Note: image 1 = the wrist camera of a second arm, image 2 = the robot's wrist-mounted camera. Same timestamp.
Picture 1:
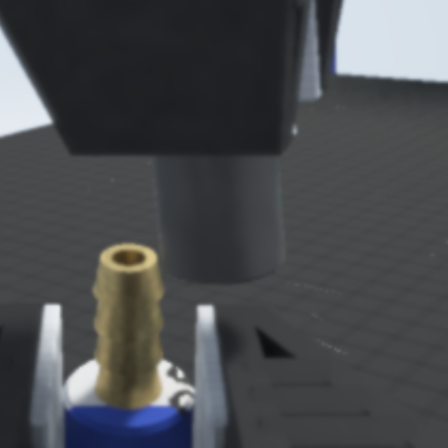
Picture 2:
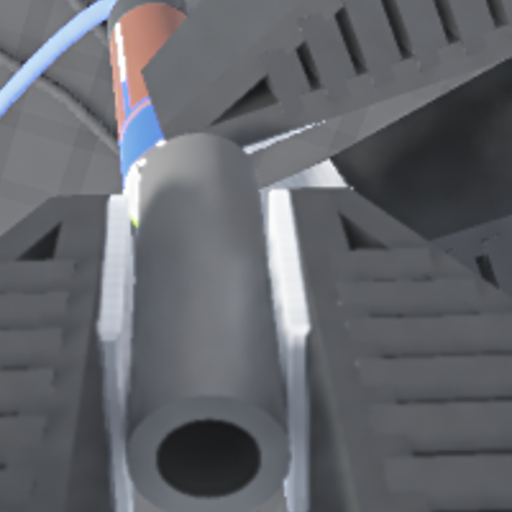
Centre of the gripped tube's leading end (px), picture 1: (223, 261)
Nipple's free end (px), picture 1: (128, 257)
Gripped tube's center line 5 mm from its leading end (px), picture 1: (219, 212)
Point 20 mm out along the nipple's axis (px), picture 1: (128, 66)
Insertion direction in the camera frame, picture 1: [0.00, 0.94, 0.33]
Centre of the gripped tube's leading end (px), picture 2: (198, 183)
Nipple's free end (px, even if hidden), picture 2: (199, 264)
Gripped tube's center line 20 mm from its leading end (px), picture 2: (203, 324)
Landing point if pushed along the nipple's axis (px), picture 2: (197, 177)
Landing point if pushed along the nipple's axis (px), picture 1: (222, 274)

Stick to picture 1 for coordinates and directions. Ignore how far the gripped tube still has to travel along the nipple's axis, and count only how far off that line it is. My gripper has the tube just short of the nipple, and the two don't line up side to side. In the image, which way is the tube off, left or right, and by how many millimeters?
Right, 9.2 mm

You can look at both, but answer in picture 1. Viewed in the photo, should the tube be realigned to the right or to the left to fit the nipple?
Left

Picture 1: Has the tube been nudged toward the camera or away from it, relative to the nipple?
Toward it

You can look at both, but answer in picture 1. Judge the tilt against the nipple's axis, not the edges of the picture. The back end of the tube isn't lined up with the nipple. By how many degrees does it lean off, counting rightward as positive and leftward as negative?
-6°

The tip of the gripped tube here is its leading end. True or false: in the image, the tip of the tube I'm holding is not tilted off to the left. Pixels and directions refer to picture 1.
True

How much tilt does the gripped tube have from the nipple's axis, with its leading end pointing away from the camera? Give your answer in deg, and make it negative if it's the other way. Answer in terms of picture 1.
-7

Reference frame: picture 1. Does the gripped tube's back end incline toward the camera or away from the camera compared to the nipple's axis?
Away

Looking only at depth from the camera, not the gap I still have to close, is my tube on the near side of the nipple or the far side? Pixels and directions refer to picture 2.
It's on the near side.

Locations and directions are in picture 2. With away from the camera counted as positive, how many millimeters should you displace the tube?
9.5 mm

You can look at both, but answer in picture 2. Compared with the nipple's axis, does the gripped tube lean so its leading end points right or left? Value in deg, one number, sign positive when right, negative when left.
6

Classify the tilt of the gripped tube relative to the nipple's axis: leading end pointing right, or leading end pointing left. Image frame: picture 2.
Right
